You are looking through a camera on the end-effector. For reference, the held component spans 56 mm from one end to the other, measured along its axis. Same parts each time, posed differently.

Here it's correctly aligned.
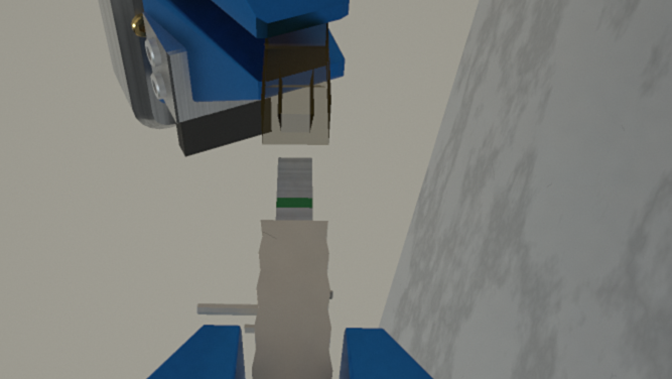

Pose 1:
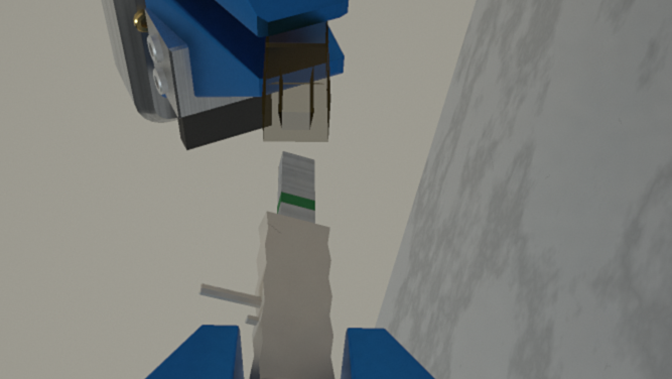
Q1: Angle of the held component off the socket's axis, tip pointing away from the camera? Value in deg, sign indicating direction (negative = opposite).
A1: 0
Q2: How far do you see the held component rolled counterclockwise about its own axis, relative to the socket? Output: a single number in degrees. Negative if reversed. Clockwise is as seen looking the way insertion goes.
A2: -20
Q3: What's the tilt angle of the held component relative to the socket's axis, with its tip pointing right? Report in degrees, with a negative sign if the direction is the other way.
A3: 0
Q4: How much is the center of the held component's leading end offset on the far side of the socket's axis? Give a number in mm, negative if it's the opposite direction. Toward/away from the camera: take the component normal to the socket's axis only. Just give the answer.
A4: -1.8
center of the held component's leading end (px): (295, 162)
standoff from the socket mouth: 10.8 mm

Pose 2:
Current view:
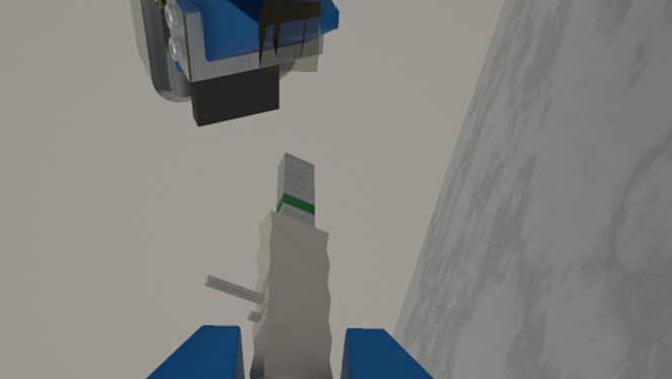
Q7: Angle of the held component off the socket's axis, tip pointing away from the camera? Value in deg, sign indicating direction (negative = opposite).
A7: -4
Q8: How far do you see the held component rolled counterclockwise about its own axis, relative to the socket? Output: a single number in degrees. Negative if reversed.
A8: -29
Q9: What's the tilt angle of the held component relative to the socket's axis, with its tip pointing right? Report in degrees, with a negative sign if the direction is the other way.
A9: -3
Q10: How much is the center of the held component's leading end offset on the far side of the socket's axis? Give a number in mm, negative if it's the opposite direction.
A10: +0.9
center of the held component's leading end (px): (294, 164)
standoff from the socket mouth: 29.2 mm

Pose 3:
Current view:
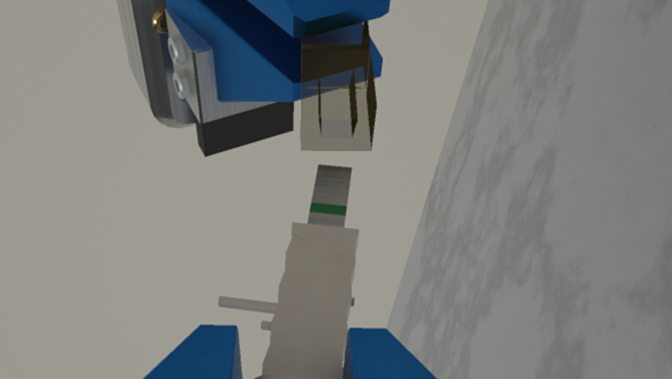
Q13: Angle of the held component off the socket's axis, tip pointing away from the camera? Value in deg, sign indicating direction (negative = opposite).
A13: +4
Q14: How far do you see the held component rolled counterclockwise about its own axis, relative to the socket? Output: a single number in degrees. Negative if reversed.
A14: 0
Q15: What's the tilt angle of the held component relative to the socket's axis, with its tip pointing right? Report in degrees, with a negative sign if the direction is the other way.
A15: +7
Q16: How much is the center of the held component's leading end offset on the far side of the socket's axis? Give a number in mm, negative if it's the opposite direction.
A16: +3.9
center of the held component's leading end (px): (334, 173)
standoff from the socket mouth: 4.6 mm

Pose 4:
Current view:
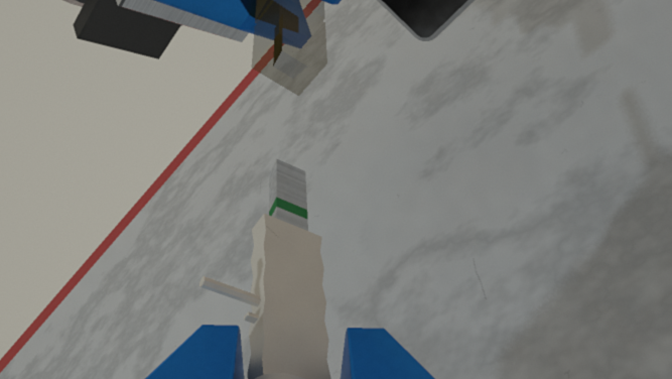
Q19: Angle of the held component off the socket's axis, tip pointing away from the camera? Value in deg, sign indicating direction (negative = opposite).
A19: +2
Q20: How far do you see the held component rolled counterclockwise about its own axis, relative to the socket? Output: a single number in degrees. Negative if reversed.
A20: +6
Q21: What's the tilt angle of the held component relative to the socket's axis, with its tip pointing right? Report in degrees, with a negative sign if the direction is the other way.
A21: -1
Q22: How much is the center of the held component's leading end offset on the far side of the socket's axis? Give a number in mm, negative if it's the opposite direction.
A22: -2.1
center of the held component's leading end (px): (285, 171)
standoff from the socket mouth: 28.5 mm

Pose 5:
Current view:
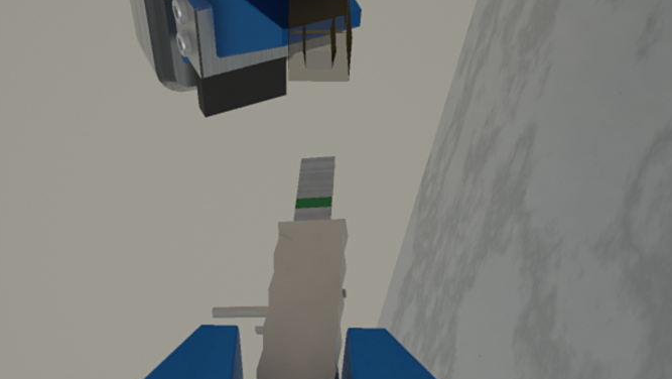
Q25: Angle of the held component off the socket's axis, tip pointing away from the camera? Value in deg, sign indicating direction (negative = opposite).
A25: 0
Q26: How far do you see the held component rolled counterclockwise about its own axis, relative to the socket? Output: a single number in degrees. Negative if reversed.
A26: +10
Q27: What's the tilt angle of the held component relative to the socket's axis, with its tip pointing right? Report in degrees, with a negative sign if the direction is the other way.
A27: +5
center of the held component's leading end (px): (319, 164)
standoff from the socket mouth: 24.5 mm

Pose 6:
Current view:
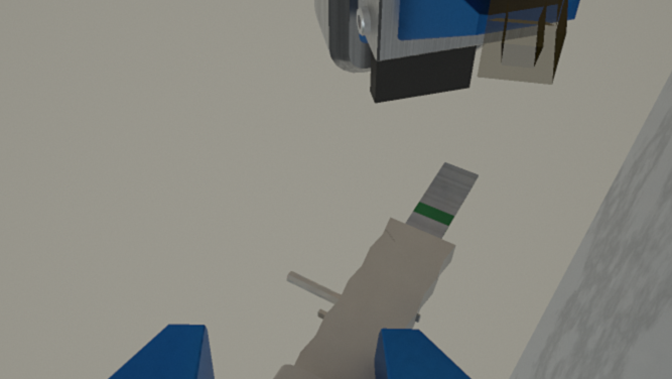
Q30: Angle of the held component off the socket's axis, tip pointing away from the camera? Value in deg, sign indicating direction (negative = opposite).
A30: -1
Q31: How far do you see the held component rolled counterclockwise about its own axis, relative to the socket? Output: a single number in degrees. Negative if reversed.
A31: -3
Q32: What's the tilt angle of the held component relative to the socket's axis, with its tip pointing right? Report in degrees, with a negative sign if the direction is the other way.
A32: +16
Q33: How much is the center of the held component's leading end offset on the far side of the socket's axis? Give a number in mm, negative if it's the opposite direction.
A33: +6.5
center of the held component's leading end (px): (460, 175)
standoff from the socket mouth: 17.1 mm

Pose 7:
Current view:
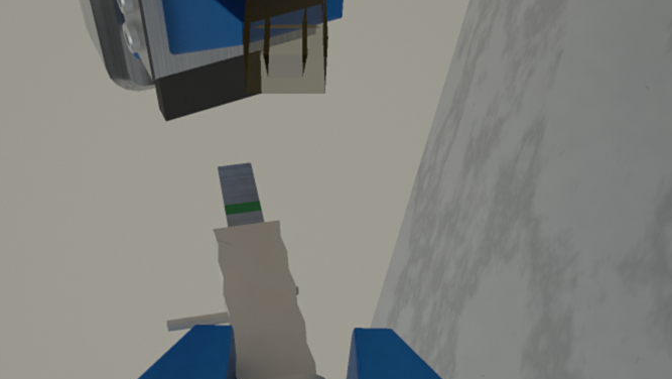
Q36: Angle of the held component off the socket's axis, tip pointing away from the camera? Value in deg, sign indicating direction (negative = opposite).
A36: +4
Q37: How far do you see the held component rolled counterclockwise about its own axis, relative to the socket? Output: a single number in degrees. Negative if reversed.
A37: 0
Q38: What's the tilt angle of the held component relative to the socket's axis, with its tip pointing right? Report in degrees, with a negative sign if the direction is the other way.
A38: -11
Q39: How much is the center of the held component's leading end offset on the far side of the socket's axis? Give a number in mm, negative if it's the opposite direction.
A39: +16.3
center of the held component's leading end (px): (234, 171)
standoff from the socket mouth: 1.7 mm
